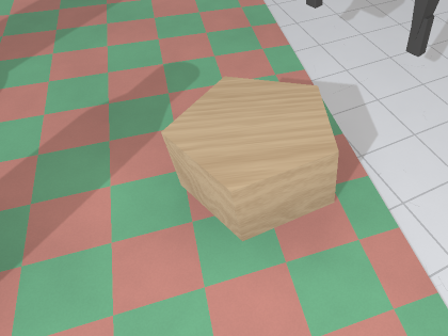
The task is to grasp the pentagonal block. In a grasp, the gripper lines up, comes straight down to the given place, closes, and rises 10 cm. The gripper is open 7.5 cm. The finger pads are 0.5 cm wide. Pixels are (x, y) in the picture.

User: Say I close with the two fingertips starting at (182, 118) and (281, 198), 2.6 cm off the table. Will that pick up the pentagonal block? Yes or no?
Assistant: Yes
